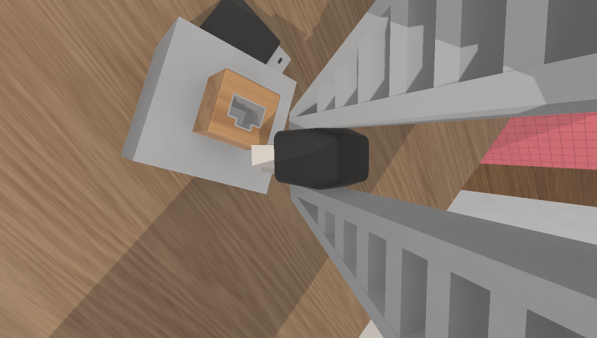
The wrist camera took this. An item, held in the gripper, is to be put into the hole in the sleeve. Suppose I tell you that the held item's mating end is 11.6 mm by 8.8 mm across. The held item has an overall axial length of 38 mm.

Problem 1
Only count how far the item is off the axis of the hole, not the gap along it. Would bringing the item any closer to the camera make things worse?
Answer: No
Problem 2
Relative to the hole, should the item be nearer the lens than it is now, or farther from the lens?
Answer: Nearer
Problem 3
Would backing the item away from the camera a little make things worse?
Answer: Yes
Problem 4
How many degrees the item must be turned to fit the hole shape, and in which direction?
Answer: 19° clockwise
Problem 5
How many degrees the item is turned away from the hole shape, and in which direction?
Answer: 19° counterclockwise
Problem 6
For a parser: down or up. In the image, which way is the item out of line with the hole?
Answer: down
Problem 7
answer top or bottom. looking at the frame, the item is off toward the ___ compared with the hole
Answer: bottom
